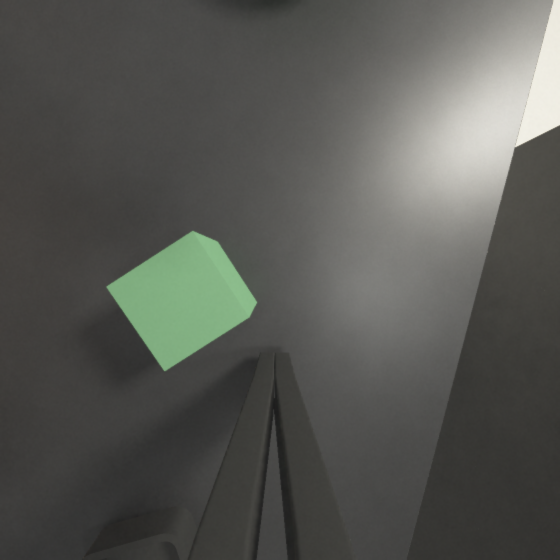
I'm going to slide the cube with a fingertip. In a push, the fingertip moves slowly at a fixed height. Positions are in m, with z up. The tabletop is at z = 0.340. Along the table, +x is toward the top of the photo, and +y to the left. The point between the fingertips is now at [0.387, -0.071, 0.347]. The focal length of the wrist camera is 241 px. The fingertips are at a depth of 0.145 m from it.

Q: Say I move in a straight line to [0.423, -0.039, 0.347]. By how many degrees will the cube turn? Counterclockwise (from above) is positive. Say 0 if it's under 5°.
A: 0

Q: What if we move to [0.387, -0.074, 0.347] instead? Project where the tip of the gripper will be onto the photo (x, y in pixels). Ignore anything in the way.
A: [279, 369]
